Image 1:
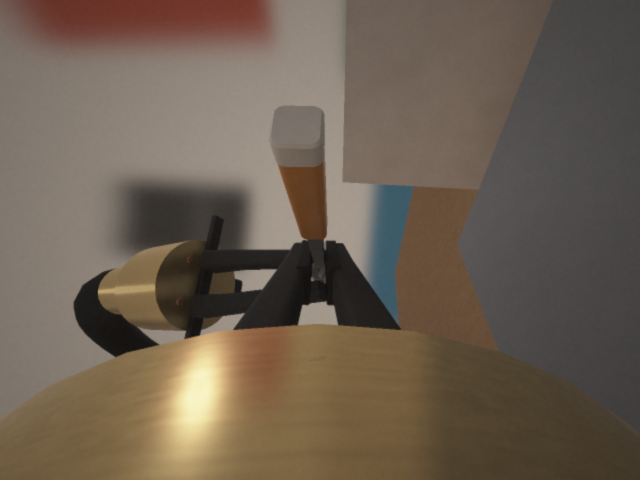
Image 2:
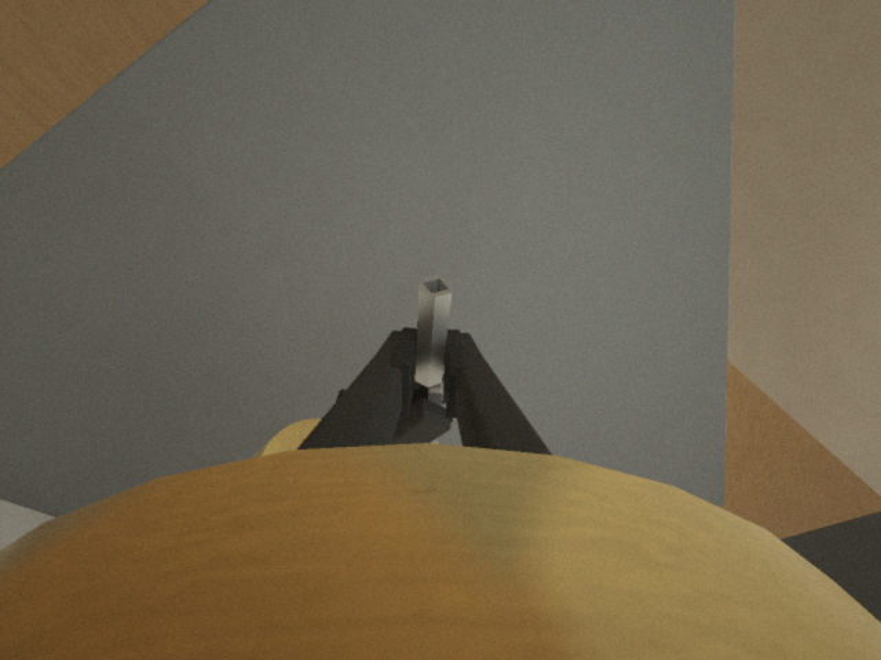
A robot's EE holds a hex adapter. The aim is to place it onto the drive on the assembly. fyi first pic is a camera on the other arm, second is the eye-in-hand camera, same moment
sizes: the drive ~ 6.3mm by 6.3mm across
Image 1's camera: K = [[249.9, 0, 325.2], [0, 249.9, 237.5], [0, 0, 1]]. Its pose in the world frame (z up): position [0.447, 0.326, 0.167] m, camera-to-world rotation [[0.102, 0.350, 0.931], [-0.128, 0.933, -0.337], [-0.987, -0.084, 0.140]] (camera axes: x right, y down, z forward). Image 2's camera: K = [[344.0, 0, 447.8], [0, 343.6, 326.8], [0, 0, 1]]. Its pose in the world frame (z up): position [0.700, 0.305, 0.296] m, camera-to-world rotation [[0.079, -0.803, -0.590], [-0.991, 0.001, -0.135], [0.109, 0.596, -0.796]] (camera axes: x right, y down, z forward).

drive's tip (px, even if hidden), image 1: [319, 261]
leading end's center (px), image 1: [318, 270]
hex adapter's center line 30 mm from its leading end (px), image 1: [320, 279]
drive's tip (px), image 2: [436, 385]
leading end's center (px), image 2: [428, 376]
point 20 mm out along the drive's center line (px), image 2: [439, 353]
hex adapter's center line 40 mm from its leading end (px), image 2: [434, 300]
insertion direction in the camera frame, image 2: [-0.09, 0.75, 0.65]
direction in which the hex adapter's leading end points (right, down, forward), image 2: [-0.09, 0.75, 0.65]
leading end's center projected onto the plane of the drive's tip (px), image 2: [427, 386]
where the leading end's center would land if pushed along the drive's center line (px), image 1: [318, 267]
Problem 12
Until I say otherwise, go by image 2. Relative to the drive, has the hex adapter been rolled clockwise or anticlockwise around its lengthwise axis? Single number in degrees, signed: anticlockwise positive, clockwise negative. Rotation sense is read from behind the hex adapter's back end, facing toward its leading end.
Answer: +29.3
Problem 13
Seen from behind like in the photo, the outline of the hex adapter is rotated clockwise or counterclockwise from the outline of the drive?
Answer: counterclockwise
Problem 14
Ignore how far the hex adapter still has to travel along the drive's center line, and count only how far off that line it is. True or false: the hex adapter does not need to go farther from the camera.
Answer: False
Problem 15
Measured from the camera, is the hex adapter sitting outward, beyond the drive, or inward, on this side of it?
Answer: Inward
